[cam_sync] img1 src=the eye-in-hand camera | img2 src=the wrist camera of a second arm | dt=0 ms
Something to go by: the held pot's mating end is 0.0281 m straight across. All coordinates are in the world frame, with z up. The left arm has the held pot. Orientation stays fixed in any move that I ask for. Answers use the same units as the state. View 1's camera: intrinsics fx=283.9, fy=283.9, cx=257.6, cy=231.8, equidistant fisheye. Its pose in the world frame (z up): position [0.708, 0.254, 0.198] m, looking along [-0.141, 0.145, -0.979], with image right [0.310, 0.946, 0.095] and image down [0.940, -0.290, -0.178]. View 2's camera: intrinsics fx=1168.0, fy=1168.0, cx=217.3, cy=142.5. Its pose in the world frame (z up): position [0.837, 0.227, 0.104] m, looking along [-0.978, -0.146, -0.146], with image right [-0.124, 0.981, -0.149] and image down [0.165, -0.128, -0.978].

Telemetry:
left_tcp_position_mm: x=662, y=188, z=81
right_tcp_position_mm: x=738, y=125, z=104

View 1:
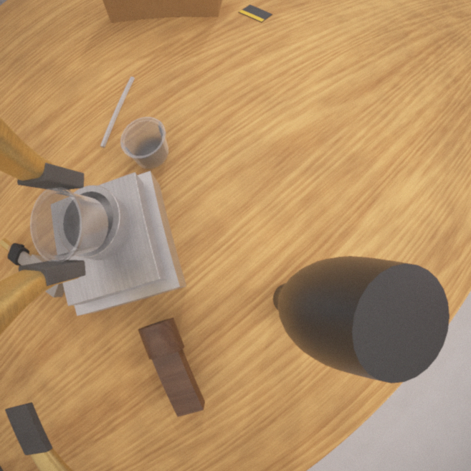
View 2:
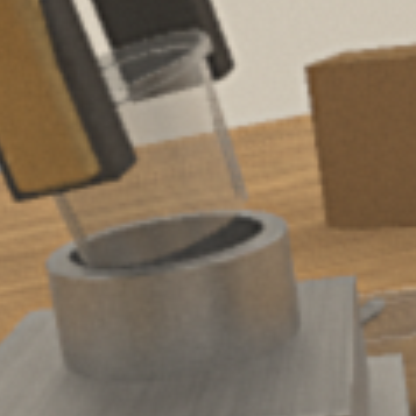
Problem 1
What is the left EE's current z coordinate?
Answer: 81 mm
